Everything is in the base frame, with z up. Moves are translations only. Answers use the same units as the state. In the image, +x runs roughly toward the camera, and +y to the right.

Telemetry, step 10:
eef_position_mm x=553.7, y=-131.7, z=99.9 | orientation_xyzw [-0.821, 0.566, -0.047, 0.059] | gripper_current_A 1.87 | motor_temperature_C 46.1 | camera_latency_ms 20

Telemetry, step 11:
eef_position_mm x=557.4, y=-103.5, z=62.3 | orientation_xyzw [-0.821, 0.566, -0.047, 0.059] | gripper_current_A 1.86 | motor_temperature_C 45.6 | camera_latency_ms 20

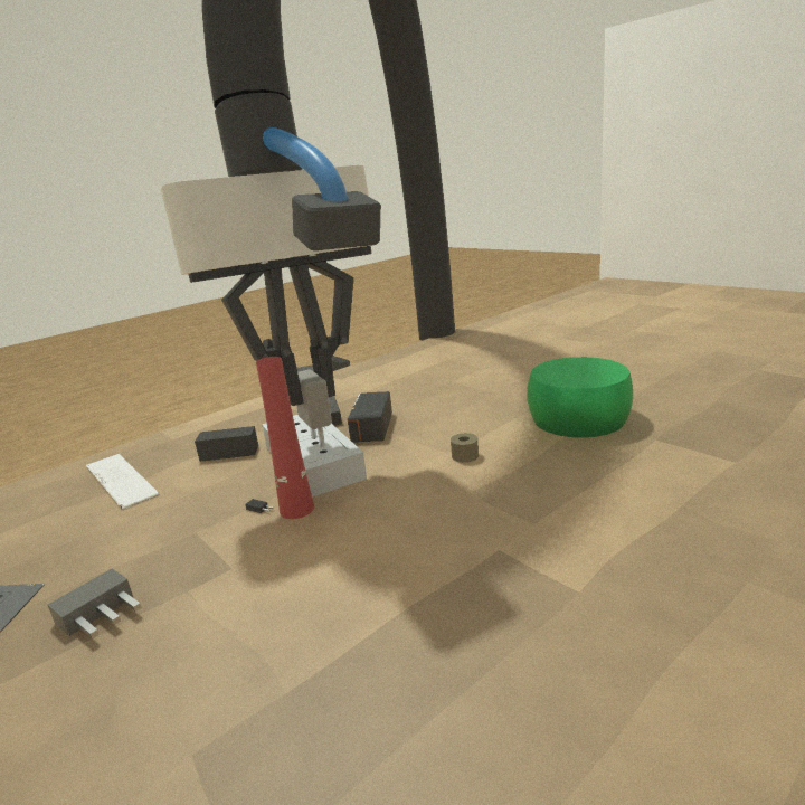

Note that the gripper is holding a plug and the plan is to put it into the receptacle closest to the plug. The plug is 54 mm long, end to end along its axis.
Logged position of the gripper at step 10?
x=553.7, y=-131.7, z=99.9
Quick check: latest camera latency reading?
20 ms
